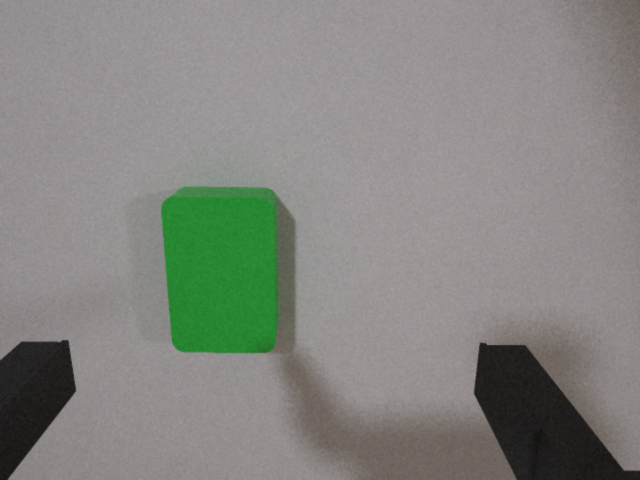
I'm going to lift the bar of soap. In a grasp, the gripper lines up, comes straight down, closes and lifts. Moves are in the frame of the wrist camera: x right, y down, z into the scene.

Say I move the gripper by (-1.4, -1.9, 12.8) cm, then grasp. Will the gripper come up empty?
No.

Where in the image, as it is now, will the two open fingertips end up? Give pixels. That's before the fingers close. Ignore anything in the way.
(169, 265) and (371, 267)

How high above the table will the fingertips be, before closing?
0.5 cm

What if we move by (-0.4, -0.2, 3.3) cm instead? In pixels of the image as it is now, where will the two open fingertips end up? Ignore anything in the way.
(112, 332) and (432, 335)

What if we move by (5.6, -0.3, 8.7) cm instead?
(304, 306) and (544, 308)

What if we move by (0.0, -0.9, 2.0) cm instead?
(106, 317) and (455, 320)

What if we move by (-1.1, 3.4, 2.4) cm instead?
(75, 459) and (414, 460)
